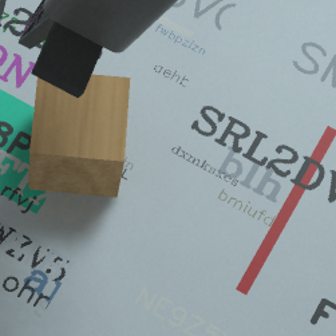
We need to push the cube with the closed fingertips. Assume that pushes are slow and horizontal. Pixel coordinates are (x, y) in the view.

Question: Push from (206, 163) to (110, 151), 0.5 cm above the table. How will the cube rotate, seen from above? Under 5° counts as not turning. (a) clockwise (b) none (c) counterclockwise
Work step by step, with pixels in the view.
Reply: In the view, it goes mostly left.
The center of mass is at (78, 134). Projected to the push's height, it's at (76, 148).
The push's line passes through the center of mass.
Pushing left, through the center of mass, slides it with almost no turn.
Answer: b
